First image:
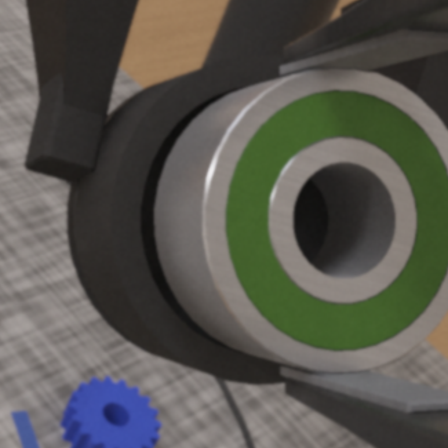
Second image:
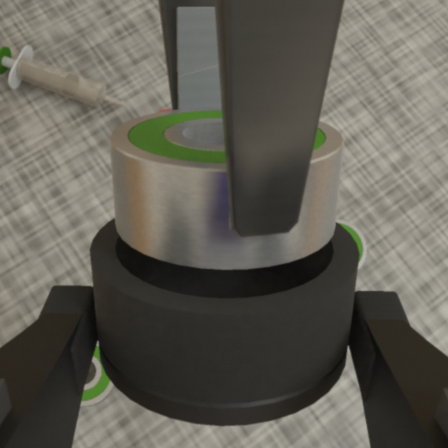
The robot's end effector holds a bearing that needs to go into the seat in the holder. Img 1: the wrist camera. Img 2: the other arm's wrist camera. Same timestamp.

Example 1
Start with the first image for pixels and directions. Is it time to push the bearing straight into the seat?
Yes. It's lined up and straight, so push it straight in.
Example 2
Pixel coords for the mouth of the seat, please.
[266, 219]
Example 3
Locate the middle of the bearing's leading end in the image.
[282, 220]
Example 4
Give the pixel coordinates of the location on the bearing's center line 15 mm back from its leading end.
[336, 220]
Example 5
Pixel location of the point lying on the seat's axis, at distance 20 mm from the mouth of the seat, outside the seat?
[336, 219]
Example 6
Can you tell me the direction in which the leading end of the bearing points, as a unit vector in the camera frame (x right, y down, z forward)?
[-0.25, 0.01, 0.97]
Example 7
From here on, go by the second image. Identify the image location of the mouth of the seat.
[224, 241]
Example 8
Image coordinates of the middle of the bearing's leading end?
[224, 217]
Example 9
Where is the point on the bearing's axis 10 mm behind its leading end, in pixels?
[225, 168]
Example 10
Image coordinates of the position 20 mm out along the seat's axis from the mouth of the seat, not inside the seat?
[225, 144]
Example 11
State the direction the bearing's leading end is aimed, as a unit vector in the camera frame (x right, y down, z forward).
[-0.01, 0.91, 0.42]
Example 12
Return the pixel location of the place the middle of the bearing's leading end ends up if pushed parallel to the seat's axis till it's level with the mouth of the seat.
[224, 241]
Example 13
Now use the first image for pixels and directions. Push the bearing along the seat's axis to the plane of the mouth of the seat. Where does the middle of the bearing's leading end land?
[265, 220]
